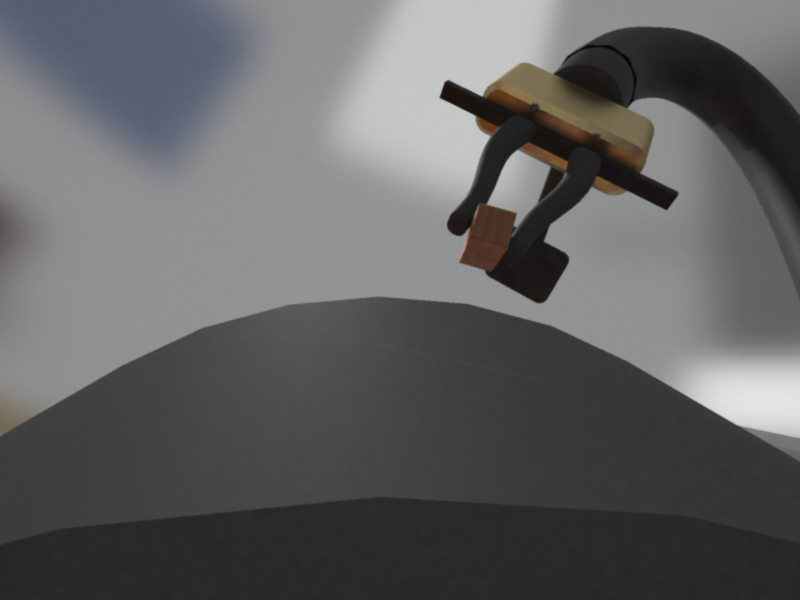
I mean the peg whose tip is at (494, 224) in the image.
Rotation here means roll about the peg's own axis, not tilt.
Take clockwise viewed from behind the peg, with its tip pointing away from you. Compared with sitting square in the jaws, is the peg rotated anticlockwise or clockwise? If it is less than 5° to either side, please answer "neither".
Clockwise
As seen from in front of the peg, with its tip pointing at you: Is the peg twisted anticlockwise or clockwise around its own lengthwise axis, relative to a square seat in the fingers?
Anticlockwise
